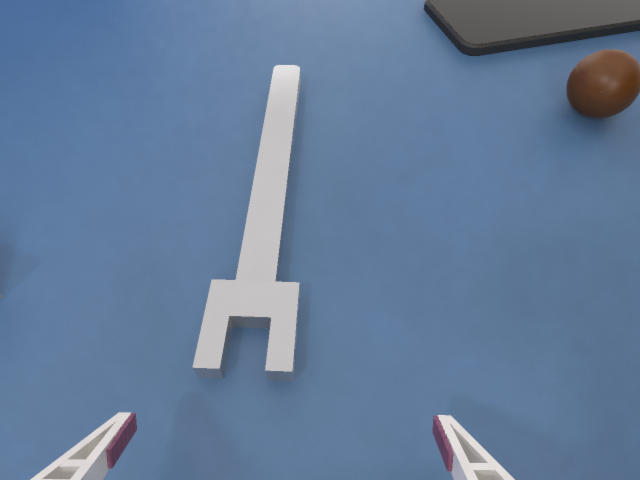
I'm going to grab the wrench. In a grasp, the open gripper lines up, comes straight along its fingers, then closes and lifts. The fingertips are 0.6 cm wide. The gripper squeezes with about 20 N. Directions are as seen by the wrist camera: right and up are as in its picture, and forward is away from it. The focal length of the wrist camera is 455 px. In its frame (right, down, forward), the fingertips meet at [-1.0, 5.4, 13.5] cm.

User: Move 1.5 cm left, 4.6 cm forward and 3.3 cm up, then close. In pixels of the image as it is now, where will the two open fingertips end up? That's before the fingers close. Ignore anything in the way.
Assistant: [144, 291] and [365, 293]

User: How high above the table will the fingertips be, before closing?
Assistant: 0.7 cm

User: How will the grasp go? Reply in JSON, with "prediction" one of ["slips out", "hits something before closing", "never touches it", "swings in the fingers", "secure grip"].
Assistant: {"prediction": "secure grip"}

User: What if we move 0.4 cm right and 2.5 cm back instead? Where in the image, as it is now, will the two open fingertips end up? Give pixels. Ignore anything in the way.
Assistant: [114, 461] and [476, 464]

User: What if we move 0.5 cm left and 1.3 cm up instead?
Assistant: [120, 377] and [416, 380]

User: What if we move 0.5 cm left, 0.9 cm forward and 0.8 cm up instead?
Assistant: [133, 385] and [409, 388]
